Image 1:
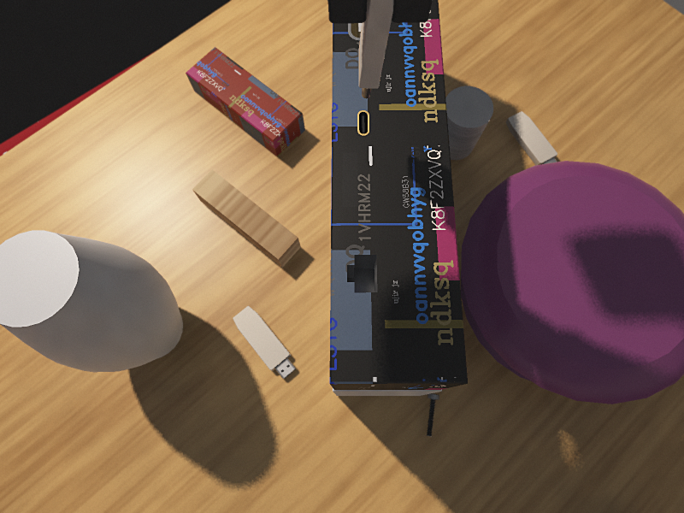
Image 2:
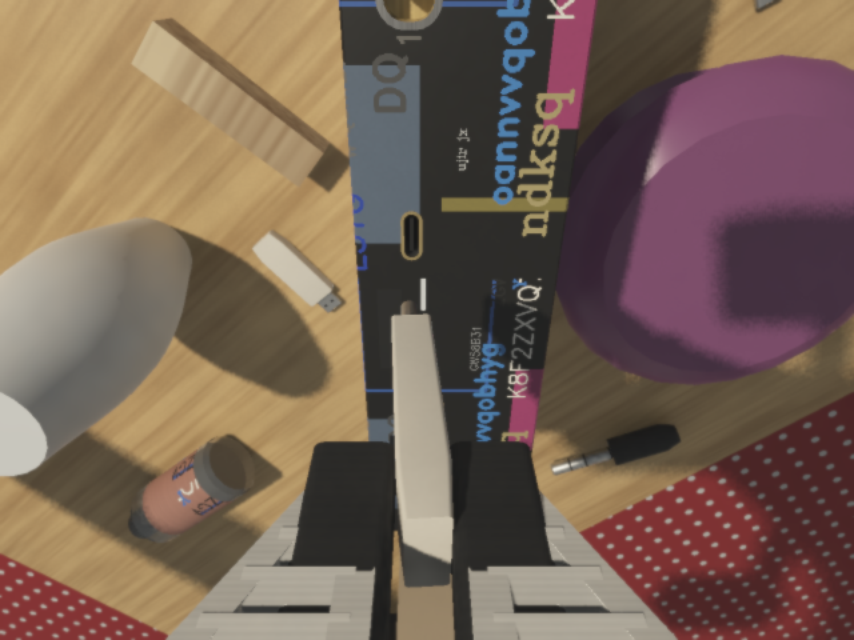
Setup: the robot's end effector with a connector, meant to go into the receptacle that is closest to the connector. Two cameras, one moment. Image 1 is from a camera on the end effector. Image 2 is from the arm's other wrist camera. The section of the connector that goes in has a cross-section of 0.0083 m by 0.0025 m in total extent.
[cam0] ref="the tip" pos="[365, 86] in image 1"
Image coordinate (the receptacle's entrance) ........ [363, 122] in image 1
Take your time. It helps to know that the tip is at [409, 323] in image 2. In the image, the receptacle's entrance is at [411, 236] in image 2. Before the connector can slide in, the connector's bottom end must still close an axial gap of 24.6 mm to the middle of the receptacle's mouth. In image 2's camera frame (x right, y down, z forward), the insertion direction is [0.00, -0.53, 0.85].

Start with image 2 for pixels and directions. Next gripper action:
Tilt the connector's back end 4° left, pivoting on its tip. Move the connector 3.9 mm toward the camera. Then slide it straight in.
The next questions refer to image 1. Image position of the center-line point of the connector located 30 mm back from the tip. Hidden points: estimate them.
[378, 4]
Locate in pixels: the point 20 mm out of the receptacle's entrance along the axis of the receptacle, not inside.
[365, 85]
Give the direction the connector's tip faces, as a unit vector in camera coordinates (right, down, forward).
[-0.05, 0.31, 0.95]
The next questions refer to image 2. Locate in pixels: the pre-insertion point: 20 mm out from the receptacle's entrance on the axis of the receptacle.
[409, 286]
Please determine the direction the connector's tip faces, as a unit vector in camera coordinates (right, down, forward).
[-0.06, -0.53, 0.85]
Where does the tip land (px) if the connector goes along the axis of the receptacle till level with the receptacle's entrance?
[411, 255]
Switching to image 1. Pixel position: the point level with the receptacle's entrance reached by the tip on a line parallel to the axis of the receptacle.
[363, 133]
